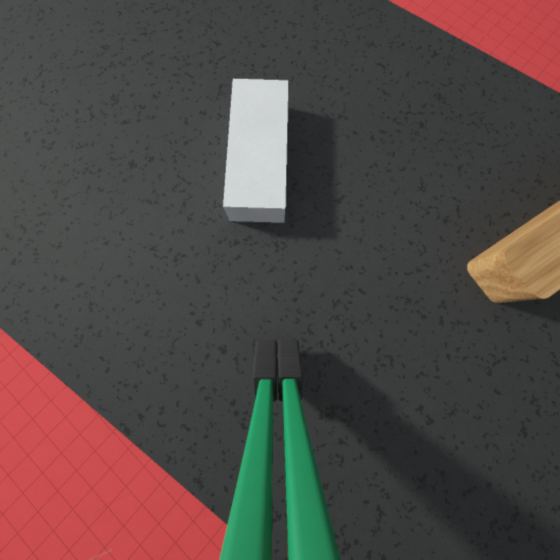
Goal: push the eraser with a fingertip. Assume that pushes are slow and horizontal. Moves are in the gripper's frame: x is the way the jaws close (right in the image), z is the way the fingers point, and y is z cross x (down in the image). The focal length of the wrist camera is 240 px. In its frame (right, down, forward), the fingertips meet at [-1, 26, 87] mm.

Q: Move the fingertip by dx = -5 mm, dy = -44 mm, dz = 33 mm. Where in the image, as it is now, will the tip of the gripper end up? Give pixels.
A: [263, 209]

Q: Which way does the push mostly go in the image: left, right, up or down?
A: up

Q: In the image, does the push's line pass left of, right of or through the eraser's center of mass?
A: Through it

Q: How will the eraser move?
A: It slides along with almost no turn.
